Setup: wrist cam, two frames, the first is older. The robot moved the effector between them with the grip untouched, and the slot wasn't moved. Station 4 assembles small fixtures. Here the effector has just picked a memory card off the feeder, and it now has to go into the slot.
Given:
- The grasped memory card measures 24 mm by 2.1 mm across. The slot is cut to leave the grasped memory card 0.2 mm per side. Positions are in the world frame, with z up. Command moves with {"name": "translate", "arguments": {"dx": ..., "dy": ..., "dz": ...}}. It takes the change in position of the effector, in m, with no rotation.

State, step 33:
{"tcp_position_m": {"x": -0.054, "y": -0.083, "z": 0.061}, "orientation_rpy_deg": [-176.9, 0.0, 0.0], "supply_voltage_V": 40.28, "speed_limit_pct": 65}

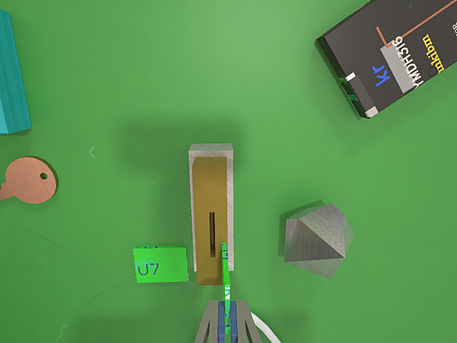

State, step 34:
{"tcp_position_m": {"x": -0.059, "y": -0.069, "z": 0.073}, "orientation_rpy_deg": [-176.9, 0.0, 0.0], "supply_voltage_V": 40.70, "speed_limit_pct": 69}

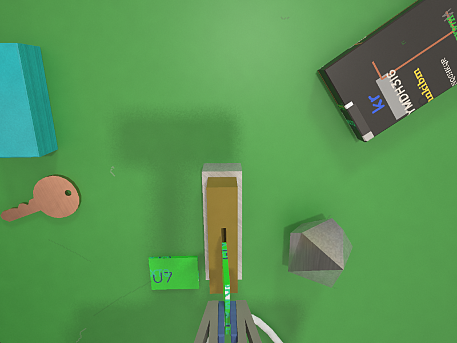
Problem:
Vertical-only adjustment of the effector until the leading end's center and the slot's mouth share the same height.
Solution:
{"name": "translate", "arguments": {"dx": 0.000, "dy": 0.000, "dz": -0.012}}
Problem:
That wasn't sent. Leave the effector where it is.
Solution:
{"name": "translate", "arguments": {"dx": 0.000, "dy": 0.000, "dz": 0.000}}
